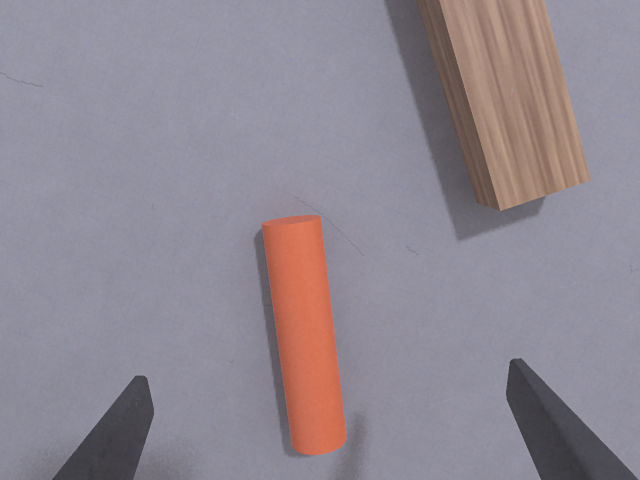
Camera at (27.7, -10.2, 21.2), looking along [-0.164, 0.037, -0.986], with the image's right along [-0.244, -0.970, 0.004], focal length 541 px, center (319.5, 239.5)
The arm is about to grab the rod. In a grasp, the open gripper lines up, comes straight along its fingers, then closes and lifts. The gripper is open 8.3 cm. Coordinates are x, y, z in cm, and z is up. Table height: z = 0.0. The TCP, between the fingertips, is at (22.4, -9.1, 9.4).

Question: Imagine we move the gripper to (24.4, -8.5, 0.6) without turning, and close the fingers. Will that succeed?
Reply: Yes

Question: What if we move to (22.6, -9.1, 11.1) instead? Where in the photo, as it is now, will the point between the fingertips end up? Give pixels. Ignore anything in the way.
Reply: (328, 412)

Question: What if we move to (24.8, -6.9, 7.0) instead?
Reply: (224, 285)

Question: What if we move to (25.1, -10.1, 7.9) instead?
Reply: (340, 249)

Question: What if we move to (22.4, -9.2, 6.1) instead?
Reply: (329, 336)

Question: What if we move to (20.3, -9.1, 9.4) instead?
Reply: (350, 465)

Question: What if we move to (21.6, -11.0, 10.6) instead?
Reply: (426, 423)

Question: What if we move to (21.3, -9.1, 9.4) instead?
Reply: (339, 425)
